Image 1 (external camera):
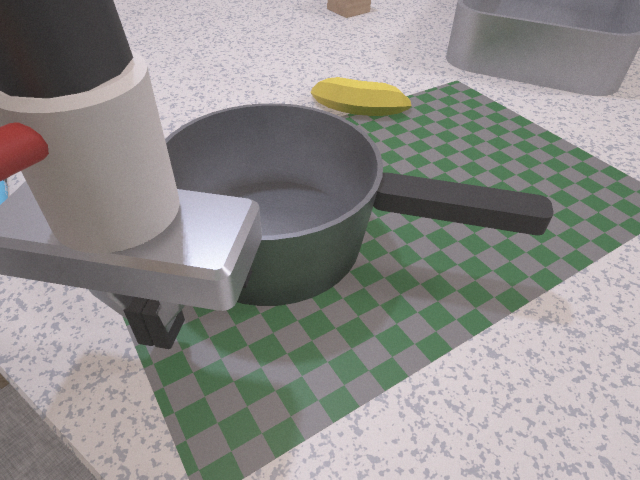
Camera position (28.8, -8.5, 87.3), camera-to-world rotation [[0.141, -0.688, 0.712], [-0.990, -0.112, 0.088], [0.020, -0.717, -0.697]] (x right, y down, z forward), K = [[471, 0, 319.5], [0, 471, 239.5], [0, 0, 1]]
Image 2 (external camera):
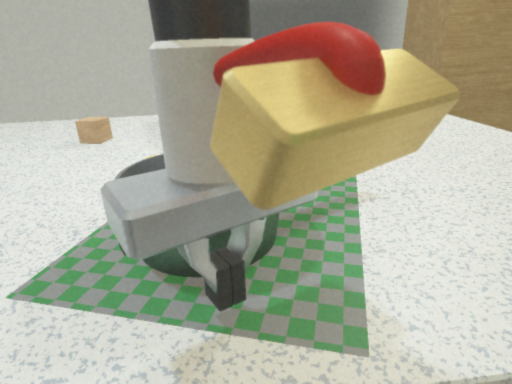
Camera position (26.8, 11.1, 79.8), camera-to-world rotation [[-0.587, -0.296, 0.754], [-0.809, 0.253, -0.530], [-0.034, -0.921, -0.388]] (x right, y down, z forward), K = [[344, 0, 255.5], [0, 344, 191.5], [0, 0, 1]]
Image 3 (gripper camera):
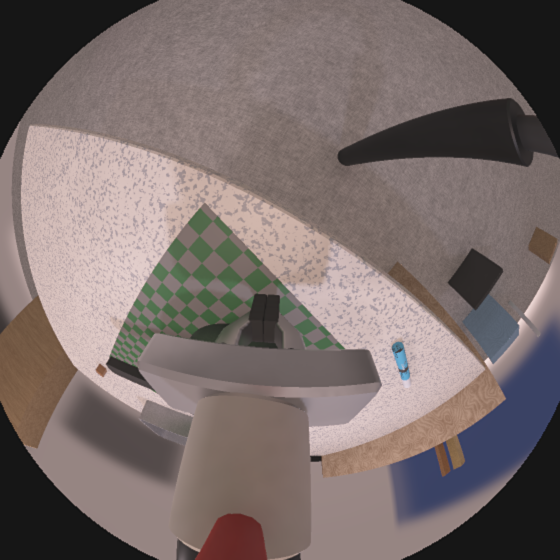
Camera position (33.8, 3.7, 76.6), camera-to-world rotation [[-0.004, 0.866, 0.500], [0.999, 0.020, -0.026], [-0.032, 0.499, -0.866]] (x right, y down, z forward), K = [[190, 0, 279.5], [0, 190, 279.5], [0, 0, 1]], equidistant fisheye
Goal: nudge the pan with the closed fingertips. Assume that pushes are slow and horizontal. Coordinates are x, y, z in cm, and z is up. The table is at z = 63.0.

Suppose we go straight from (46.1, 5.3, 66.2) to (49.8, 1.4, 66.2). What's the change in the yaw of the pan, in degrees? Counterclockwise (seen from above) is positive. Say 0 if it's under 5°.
0
